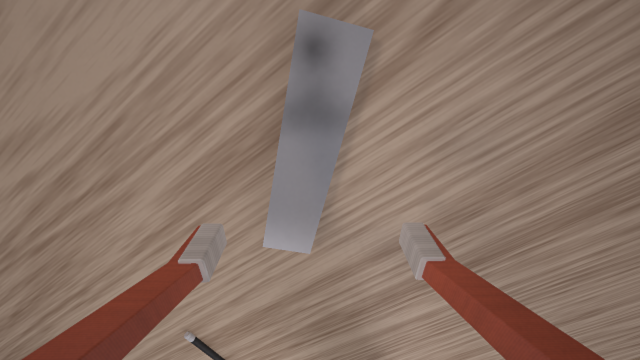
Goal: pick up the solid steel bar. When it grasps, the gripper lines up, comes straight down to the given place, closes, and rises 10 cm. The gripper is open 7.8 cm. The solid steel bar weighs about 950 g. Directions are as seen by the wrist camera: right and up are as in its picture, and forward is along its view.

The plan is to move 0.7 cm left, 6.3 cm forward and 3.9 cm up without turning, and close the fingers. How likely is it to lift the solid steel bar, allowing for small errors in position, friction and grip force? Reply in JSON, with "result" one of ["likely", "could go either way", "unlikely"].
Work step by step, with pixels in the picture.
Open fingertips: (251, 157) and (361, 158)
Their height above the table: 1.0 cm
Way in: clear.
The fingers overlap it by 0.8 cm from their tips.
Width at the pads: 4.2 cm
Once gripped, the pads press on it about 10° from head-on.
Weight: about 950 g
Center of mass: (306, 157), 0.0 cm horizontally from the middle of where it's gripped
The pads can hold that.
Answer: {"result": "likely"}

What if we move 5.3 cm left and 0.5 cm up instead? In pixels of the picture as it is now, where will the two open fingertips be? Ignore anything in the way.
(105, 222) and (283, 221)

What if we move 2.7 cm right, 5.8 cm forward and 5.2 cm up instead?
(298, 138) and (410, 139)
